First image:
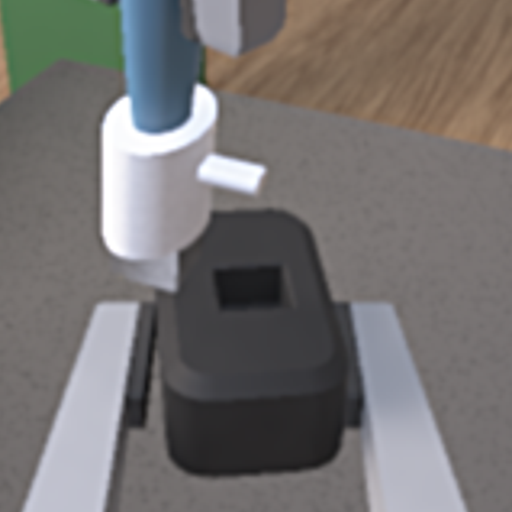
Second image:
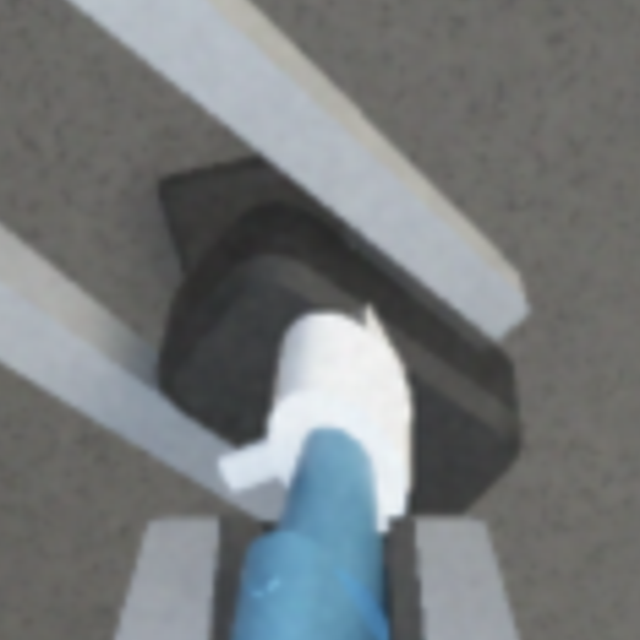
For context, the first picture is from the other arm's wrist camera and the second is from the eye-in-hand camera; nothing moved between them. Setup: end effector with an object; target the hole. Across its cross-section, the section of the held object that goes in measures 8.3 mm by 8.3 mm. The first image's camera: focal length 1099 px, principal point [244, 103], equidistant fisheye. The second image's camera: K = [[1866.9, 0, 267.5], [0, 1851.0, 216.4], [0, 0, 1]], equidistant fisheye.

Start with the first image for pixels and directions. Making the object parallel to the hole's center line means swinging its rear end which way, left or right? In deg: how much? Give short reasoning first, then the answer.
Tip at [157, 265]
30 mm back along its center line: [164, 38]
If it were straight, that would be at [149, 38]
The difference has a component of 15.1 px right
At about 9.22 px/mm, that's 15.1 / 9.22 = 1.6 mm
Its rear end leans asin(1.6 / 30) = 3° that way, so its tip points left
Final answer: Left, 3°

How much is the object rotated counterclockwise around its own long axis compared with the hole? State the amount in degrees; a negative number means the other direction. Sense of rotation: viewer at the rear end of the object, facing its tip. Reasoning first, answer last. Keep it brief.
Across its tip, its midline runs from [127, 257] to [187, 273]
Matched to the hole, that would run from [124, 265] to [189, 265]
So it's rolled about 26° clockwise
Final answer: -26

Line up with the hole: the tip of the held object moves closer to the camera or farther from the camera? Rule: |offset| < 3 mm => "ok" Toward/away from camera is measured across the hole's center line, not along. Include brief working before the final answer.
The first image: tip at [157, 265], hole at [252, 285]
The second image: tip at [348, 350], hole at [330, 421]
Let g be the gap along the axis, d the offset away from the first image's camera, and s the offset to the right in the first image
s ≈ -12.1 mm
In the first image it looks 2.2 mm out along the axis: 0.8 g + 0.6 d + 0.03 s = 2.2
In the second image it looks 1.6 mm across the axis (right is positive): 0.76 d - 0.65 s = 1.6
Solving: g = 9.4 mm, d = -8.2 mm
Final answer: Farther

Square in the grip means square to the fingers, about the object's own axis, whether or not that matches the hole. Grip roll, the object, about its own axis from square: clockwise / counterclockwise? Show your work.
Across its tip, its midline runs from [127, 257] to [187, 273]
Square in the fingers, that would run from [136, 250] to [178, 280]
So it's rolled about 26° counterclockwise
Final answer: Counterclockwise

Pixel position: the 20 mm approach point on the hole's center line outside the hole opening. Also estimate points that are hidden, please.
[254, 155]

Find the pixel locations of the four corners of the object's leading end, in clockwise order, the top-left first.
[140, 240], [199, 256], [174, 291], [113, 274]

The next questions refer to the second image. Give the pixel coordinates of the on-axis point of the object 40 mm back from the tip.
[325, 597]

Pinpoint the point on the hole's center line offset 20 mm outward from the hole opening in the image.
[325, 523]

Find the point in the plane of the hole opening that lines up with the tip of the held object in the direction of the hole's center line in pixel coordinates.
[349, 307]

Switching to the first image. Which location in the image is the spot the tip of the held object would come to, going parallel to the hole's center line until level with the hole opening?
[159, 325]

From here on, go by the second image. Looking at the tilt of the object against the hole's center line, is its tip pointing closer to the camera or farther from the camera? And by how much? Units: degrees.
Closer, 3°

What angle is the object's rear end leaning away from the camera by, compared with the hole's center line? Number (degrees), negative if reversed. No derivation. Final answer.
3
